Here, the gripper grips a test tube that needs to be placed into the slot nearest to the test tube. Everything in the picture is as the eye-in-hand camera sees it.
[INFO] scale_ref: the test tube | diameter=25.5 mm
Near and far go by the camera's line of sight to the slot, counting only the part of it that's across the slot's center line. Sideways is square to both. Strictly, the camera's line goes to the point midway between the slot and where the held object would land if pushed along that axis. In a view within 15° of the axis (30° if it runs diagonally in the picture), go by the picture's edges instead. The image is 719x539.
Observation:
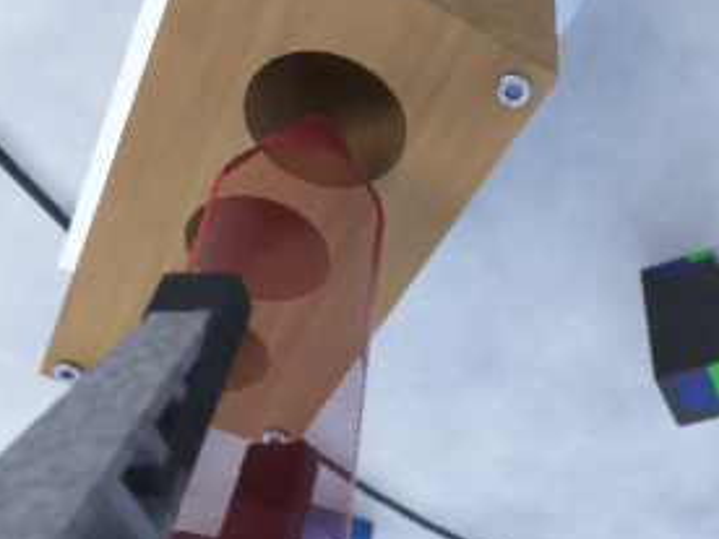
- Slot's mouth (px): (326,124)
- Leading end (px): (318,129)
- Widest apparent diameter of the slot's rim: 168 px
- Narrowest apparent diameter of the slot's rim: 130 px
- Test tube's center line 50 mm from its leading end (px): (271,342)
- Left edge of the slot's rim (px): (244,95)
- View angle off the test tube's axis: 35°
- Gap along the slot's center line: 1.9 mm
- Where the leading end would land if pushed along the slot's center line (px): (319,123)
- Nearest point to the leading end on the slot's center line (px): (324,130)
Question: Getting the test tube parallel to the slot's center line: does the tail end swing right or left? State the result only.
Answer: Left
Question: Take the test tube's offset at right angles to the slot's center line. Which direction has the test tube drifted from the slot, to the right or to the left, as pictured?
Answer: It has drifted to the left.
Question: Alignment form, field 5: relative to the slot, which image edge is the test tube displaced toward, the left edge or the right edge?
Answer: Left edge
